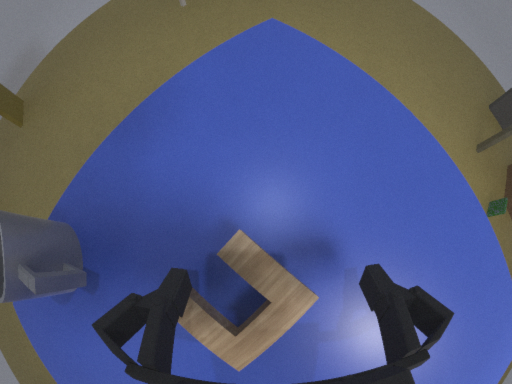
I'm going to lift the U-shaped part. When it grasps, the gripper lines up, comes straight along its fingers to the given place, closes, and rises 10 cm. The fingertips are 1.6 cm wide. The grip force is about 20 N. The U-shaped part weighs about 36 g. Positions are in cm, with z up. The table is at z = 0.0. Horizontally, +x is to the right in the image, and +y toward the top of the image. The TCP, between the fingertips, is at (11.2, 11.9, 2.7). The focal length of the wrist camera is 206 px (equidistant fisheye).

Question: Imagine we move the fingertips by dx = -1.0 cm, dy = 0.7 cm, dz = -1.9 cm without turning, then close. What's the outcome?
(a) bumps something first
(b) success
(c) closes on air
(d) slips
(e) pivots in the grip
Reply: b

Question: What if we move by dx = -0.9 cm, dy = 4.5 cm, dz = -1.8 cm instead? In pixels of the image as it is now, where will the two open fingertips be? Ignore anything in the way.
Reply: (187, 209) and (337, 208)
